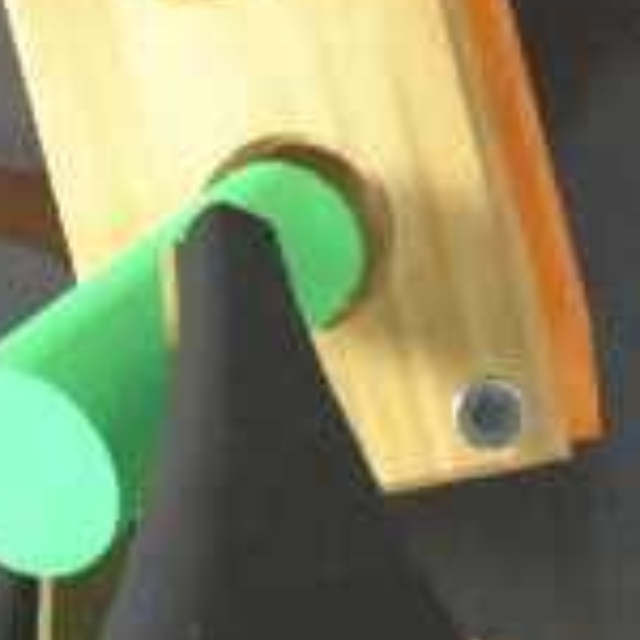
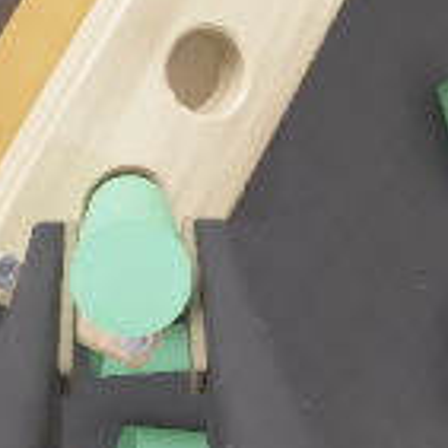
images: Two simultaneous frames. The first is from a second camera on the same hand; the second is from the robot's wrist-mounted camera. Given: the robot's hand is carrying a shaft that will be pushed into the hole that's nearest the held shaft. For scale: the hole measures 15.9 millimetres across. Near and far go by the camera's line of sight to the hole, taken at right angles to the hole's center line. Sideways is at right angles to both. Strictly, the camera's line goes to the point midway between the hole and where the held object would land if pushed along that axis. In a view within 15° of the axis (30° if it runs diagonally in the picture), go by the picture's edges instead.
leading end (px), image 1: [281, 243]
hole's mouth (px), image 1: [292, 234]
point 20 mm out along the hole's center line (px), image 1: [248, 259]
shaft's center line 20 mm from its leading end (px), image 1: [178, 333]
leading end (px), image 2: [129, 217]
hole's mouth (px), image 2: [128, 215]
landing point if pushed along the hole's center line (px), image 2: [124, 215]
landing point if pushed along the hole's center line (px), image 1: [286, 240]

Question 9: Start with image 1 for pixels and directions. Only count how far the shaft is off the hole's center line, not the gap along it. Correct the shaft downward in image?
No

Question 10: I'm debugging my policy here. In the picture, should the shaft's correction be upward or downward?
Upward

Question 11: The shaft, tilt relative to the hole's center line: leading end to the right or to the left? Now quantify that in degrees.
13° right

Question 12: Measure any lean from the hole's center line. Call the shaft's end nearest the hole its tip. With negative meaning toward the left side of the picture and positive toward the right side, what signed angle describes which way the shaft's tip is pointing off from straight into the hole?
+13°

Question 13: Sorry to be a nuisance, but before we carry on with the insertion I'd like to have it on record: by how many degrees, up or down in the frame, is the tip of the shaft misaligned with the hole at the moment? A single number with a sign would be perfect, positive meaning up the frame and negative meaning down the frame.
+15°

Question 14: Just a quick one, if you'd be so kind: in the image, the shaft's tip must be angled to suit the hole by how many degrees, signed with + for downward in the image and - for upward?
+15°

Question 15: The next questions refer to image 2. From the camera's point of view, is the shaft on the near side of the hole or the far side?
The near side.

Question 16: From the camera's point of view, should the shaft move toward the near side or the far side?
Toward the far side.

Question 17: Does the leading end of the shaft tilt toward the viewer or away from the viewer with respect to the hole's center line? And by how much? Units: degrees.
18° away

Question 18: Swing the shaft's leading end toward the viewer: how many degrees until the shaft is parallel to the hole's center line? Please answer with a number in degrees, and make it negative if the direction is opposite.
+18

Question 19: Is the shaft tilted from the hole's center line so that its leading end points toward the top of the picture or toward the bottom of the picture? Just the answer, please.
up
